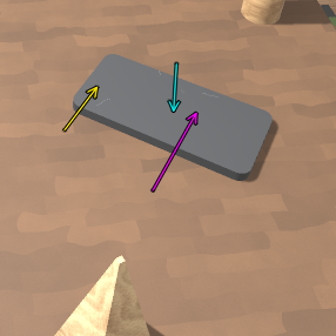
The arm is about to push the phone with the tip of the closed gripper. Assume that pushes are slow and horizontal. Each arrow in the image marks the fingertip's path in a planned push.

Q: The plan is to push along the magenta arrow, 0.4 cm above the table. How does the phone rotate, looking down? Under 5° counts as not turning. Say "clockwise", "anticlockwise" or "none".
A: anticlockwise
